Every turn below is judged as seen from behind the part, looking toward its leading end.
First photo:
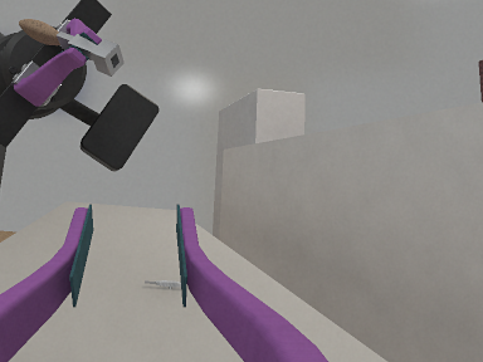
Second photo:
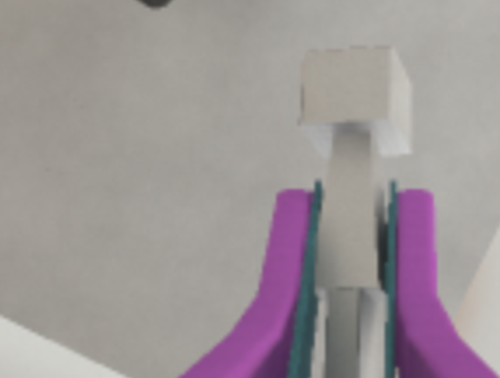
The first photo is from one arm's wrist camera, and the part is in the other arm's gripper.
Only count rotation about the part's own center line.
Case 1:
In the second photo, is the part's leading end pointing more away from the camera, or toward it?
Away

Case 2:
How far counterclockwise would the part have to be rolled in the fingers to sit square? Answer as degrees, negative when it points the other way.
-9.8

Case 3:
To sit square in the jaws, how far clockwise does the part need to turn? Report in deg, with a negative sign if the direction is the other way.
9.8
